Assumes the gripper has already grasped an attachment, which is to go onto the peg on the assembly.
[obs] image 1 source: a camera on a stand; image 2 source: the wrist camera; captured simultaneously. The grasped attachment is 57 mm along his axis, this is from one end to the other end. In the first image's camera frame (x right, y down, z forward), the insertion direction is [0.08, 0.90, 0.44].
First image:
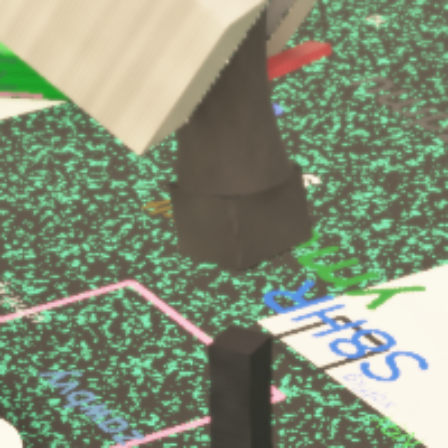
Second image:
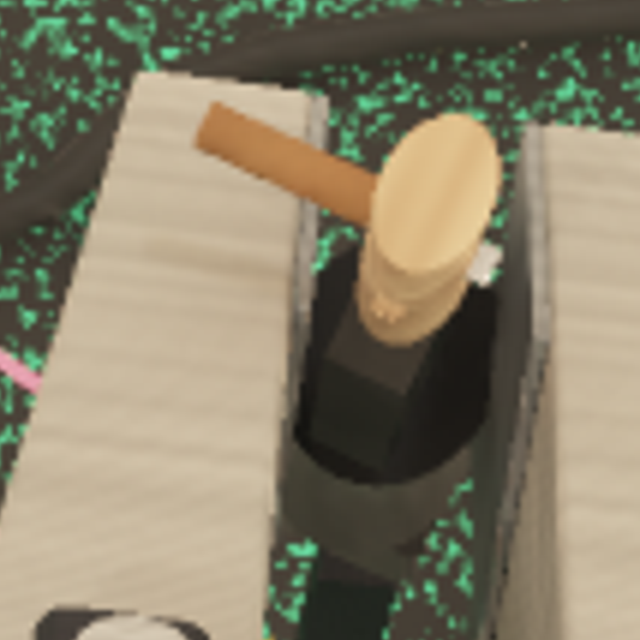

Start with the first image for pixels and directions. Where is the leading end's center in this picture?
x=246, y=247
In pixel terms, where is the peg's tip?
x=240, y=339
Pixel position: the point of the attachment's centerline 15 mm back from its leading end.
x=224, y=121
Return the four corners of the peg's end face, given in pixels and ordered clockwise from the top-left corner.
x=208, y=344, x=231, y=325, x=271, y=335, x=249, y=355
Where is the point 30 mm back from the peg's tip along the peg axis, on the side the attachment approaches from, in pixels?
x=237, y=97
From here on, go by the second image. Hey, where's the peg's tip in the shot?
x=362, y=545
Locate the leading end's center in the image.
x=362, y=469
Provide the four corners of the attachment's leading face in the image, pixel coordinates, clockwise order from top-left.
x=320, y=351, x=480, y=427, x=406, y=590, x=242, y=511
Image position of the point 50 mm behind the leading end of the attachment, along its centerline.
x=424, y=235
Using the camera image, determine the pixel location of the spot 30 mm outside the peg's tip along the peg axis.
x=413, y=347
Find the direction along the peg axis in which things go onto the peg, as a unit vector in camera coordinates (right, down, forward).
[-0.12, 0.56, 0.82]
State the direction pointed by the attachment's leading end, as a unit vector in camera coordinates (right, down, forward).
[-0.08, 0.41, 0.91]
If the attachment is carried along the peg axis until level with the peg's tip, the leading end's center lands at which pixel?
x=345, y=537
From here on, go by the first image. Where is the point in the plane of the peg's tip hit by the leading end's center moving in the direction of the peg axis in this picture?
x=247, y=336
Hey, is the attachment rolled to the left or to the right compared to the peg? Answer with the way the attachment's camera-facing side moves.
Left
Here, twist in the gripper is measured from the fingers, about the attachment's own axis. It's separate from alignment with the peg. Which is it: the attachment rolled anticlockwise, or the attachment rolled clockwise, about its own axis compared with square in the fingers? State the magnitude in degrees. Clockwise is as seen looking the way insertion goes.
Clockwise, 19°
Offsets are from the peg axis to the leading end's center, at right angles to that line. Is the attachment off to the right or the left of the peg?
It's off to the right.
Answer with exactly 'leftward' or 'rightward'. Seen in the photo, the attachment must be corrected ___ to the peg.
leftward
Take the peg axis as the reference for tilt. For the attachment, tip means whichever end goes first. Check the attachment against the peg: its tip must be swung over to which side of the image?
Left
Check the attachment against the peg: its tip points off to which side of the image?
Right
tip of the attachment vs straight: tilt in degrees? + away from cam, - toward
-6°
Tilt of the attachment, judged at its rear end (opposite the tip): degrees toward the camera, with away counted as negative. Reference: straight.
-6°
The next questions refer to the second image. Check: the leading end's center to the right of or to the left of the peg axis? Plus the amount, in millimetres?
Left, 1 mm
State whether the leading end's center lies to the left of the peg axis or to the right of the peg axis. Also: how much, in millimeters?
Left, 1 mm
